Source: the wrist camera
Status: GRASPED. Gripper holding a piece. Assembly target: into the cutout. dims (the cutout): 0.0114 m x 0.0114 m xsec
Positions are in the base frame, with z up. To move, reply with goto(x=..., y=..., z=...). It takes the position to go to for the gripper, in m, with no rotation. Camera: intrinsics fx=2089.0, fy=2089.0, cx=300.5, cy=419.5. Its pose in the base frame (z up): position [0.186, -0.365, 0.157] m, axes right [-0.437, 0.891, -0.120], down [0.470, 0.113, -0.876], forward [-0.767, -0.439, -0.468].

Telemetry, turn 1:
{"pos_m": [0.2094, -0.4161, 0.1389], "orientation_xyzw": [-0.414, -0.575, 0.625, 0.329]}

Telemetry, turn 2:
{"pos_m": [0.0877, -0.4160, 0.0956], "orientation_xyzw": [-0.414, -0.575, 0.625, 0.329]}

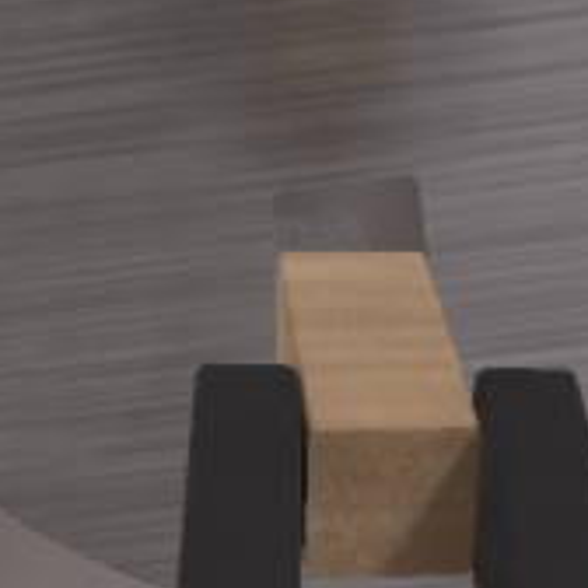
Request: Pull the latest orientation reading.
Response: [-0.414, -0.575, 0.625, 0.329]
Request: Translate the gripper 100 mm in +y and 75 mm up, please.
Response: goto(x=0.0877, y=-0.3160, z=0.1706)
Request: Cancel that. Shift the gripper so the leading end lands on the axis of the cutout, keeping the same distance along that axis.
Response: goto(x=0.0872, y=-0.4151, z=0.0921)
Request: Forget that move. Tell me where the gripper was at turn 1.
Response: [0.2094, -0.4161, 0.1389]
